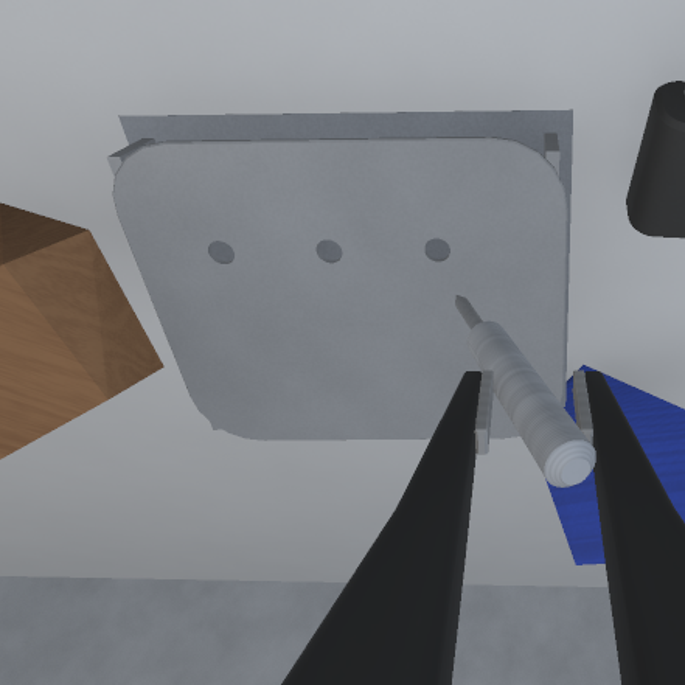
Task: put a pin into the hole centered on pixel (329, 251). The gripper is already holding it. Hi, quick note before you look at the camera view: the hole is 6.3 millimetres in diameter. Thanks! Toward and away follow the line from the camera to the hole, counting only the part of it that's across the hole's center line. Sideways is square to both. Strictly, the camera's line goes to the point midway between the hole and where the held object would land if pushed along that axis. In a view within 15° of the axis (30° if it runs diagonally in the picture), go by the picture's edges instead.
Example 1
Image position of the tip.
(456, 295)
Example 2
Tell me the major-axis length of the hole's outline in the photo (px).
27
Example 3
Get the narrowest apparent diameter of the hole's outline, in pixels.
22
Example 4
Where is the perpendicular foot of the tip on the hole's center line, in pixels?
(327, 253)
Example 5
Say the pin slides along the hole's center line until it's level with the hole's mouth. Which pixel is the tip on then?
(457, 293)
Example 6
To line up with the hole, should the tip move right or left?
left
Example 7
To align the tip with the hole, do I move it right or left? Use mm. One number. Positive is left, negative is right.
32.4
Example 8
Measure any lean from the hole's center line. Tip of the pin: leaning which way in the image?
Left
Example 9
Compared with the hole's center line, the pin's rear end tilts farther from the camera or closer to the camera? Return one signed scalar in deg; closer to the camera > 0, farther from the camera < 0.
15
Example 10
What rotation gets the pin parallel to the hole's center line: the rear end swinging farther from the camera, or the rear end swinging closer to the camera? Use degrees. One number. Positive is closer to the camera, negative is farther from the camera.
-15
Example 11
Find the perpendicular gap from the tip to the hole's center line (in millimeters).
32.5
